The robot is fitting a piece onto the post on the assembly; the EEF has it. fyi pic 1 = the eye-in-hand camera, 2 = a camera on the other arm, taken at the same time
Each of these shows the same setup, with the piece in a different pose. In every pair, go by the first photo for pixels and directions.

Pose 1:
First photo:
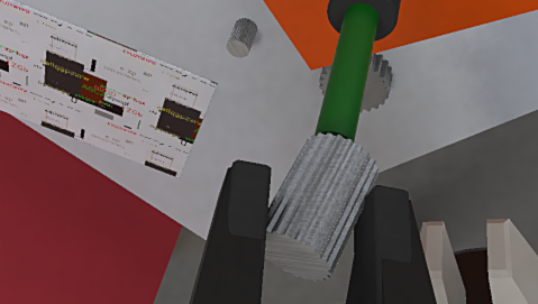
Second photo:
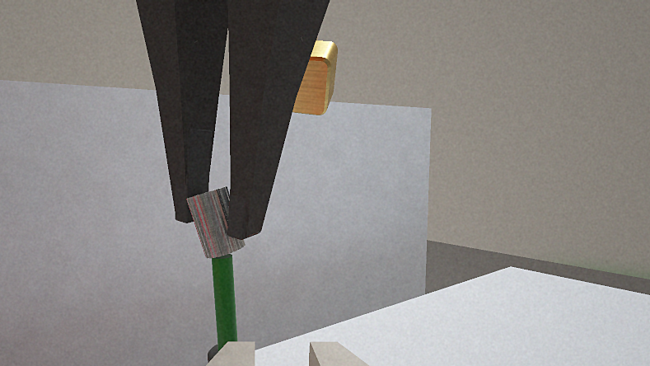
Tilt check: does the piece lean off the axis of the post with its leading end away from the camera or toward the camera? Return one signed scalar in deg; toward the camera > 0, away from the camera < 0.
5
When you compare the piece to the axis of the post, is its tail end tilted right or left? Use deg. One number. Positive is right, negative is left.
-13
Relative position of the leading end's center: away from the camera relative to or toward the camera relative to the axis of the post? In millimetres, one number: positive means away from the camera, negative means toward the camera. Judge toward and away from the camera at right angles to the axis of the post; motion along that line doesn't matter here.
0.8
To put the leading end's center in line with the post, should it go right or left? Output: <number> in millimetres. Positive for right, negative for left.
-2.1
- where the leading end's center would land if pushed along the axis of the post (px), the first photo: [343, 150]
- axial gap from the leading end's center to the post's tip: 2.3 mm

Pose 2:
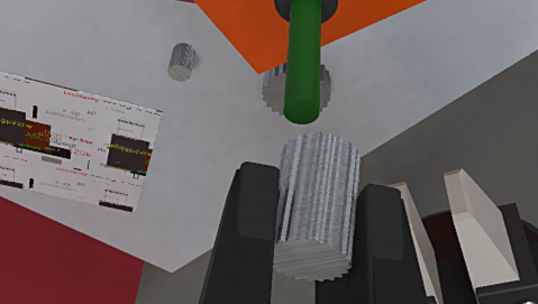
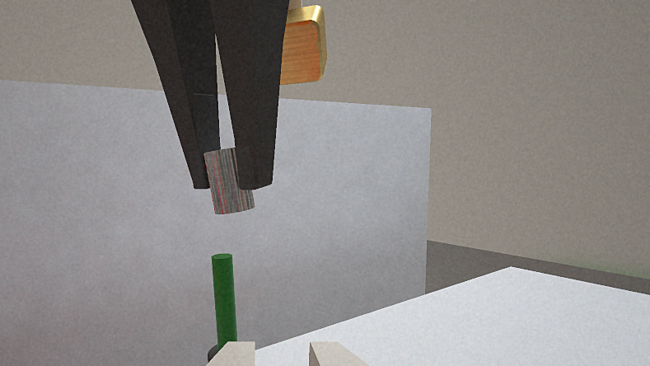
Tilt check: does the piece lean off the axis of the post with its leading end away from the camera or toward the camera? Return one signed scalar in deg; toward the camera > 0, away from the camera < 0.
4
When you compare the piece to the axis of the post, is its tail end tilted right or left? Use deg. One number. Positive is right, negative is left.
-6
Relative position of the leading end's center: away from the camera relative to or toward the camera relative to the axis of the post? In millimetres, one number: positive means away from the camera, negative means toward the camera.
-4.8
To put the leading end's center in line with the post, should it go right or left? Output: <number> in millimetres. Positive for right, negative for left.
-4.0
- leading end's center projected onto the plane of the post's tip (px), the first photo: [322, 95]
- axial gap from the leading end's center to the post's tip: 15.6 mm

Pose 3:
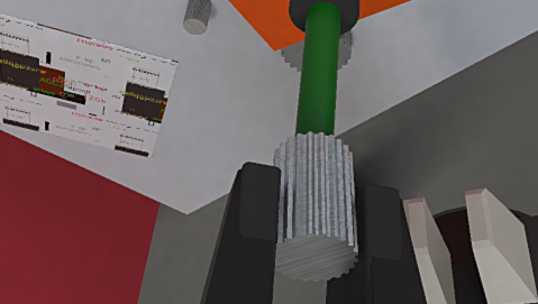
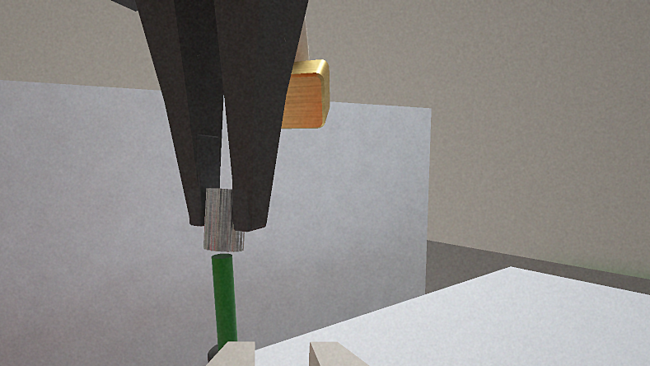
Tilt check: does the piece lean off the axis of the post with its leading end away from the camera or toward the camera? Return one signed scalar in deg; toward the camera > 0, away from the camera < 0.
-8
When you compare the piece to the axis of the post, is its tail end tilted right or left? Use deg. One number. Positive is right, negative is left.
4
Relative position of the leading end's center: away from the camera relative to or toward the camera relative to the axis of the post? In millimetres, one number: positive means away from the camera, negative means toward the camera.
-1.6
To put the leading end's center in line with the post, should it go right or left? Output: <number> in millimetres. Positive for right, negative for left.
0.0
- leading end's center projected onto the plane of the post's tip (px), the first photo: [313, 148]
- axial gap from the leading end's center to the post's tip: 2.2 mm
